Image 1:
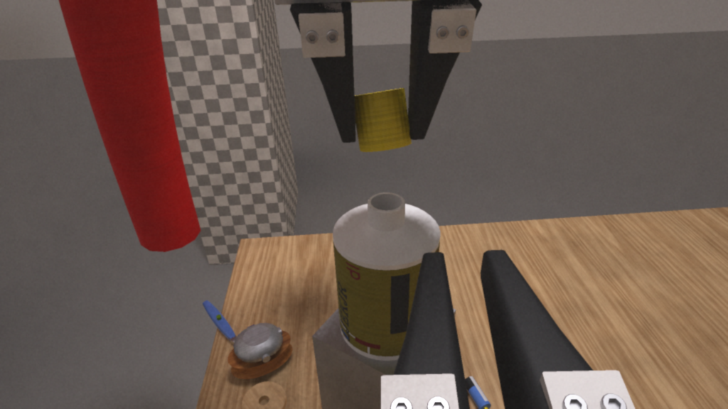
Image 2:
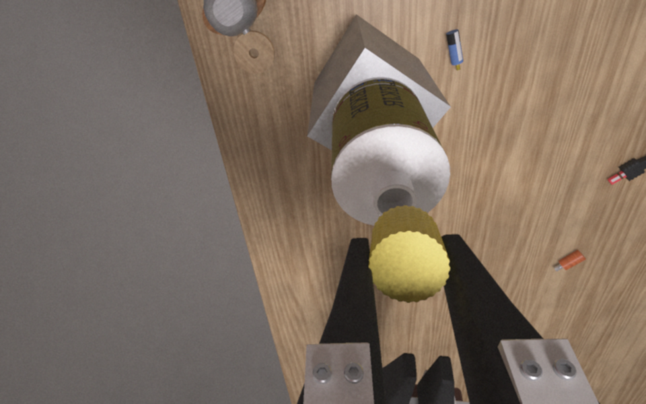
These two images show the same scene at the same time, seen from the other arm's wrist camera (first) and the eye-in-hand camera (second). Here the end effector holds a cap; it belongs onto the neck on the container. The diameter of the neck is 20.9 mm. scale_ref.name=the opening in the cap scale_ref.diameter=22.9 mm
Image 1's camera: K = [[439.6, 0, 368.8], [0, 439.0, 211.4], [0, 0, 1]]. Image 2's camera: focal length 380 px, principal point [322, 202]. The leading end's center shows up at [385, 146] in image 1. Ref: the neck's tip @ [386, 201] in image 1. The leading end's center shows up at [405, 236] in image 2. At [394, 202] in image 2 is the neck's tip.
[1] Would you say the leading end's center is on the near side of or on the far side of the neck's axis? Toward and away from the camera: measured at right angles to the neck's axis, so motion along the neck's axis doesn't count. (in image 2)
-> near side
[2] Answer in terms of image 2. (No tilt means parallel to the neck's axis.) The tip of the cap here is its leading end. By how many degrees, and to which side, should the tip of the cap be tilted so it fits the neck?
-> 2.6° to the left
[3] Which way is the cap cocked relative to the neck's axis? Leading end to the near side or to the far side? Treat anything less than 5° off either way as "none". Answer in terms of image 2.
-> far side
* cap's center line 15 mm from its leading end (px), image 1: [381, 117]
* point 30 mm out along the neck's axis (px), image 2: [404, 244]
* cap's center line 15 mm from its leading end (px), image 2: [406, 252]
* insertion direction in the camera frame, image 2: [0.03, -0.58, 0.81]
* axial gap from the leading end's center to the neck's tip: 31 mm
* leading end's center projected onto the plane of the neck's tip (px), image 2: [395, 194]
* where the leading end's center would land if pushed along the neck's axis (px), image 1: [385, 197]
